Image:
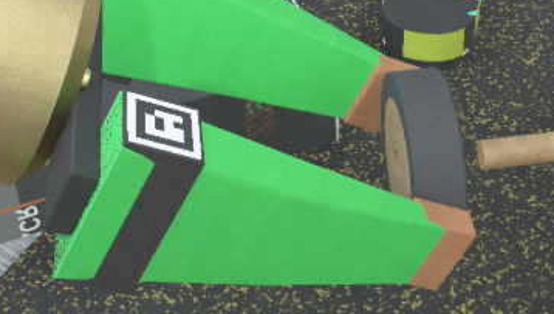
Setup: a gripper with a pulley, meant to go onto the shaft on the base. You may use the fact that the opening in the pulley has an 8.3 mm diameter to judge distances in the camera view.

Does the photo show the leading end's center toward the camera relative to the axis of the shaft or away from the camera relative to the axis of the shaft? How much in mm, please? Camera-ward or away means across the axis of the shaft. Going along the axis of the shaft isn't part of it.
0.0 mm
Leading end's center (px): (445, 159)
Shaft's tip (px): (480, 155)
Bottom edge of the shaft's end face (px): (482, 170)
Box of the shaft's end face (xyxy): [477, 140, 484, 170]
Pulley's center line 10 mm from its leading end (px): (408, 163)
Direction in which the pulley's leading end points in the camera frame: [0.98, -0.10, 0.18]
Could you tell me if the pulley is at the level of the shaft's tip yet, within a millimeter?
No
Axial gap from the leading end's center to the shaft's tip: 9.5 mm
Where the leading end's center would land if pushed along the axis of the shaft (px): (480, 155)
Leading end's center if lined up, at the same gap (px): (445, 159)
